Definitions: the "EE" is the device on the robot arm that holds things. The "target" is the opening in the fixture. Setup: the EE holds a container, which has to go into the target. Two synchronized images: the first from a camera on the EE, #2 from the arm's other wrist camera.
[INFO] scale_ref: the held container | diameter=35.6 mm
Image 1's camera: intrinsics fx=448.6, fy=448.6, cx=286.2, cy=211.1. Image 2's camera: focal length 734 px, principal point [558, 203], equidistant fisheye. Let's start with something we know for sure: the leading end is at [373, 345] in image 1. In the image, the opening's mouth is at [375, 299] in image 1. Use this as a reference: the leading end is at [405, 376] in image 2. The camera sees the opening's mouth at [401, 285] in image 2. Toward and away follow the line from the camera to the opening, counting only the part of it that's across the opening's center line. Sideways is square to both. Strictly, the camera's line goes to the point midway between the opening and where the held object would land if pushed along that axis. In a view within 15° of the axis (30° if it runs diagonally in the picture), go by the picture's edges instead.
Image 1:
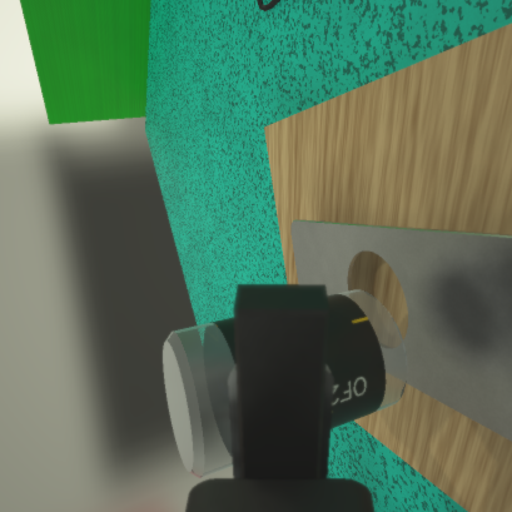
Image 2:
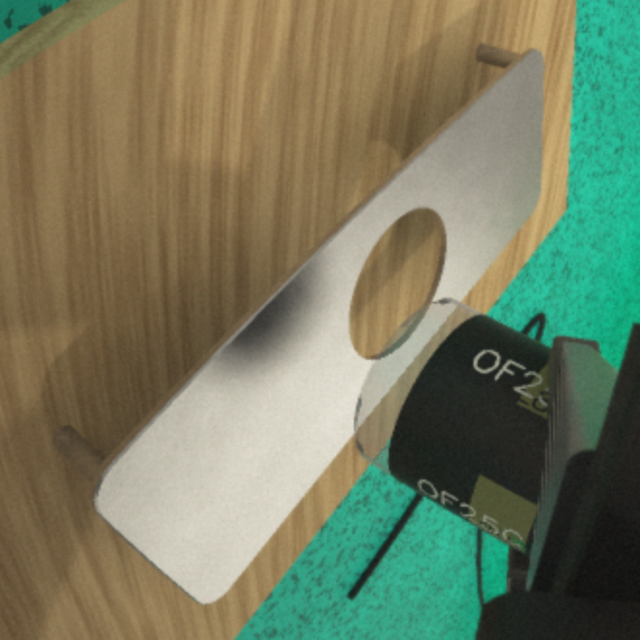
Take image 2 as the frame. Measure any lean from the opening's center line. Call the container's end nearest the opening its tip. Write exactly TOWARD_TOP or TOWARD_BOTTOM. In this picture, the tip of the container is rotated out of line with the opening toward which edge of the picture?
TOWARD_TOP
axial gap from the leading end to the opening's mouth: 18 mm
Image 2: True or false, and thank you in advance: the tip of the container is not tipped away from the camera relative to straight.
True
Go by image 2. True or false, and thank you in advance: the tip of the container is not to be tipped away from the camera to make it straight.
False
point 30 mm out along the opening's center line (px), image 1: [304, 320]
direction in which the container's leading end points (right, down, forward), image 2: [-0.87, -0.38, 0.30]
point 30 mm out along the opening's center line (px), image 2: [517, 338]
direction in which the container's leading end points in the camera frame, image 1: [0.90, -0.11, 0.43]
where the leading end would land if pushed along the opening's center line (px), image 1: [418, 329]
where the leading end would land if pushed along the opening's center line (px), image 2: [333, 338]
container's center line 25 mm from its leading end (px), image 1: [302, 366]
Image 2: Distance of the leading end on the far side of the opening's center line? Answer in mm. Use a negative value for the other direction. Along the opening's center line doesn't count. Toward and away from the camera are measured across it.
-16
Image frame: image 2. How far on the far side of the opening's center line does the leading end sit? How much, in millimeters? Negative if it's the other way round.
-16
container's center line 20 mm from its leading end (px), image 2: [493, 426]
